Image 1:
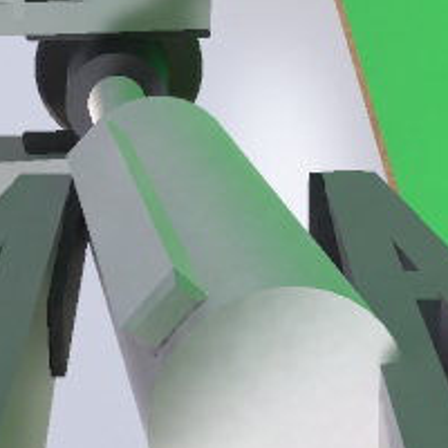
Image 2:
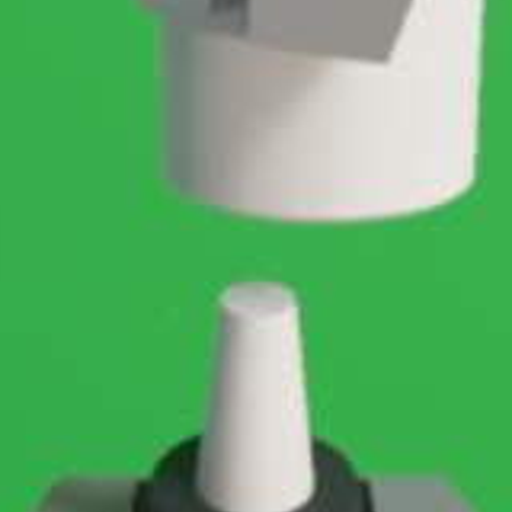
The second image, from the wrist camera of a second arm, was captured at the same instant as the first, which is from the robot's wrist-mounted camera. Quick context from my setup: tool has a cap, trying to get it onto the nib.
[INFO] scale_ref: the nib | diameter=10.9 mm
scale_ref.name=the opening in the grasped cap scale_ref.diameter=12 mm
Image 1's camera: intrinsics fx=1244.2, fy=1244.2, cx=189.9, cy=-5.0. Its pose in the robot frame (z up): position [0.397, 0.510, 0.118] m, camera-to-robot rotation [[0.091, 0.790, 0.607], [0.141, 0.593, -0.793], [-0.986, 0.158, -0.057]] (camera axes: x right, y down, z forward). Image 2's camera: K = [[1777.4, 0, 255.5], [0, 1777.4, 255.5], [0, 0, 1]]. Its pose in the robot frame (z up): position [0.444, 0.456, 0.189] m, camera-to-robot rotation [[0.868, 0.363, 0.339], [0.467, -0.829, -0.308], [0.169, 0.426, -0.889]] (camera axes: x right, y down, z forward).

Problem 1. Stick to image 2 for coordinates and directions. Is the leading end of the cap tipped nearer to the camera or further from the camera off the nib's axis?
nearer
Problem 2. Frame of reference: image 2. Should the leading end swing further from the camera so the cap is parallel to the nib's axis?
yes
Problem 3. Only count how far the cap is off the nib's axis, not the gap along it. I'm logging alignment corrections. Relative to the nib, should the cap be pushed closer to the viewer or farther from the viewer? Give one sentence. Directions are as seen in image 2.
It should be pushed closer to the viewer.
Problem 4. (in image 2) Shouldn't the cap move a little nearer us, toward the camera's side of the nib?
Yes
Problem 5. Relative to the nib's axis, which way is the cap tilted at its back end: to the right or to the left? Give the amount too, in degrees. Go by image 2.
1° left
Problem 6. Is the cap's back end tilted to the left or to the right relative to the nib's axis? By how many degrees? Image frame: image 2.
1° left
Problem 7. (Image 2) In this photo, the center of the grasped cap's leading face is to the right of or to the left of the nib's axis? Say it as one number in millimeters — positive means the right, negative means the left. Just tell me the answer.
2.5
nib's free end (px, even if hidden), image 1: (115, 131)
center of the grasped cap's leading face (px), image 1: (155, 175)
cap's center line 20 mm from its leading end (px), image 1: (200, 260)
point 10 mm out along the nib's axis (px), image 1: (113, 165)
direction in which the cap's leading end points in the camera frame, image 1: [-0.18, -0.15, 0.97]
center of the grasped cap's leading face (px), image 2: (316, 174)
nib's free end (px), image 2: (257, 299)
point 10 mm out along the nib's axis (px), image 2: (261, 88)
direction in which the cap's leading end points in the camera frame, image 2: [0.00, 0.94, 0.34]
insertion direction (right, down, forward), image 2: [-0.01, 0.89, 0.46]
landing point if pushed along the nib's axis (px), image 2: (313, 263)
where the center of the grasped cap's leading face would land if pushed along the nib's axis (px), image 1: (154, 160)
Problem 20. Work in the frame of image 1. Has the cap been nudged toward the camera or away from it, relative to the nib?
Away from it
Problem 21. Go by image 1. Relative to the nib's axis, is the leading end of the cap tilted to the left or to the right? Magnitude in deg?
8° left
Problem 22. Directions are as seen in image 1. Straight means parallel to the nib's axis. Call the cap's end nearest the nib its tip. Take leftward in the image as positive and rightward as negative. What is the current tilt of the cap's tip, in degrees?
8°
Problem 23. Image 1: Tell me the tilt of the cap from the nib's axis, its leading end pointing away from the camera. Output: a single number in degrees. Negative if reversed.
1
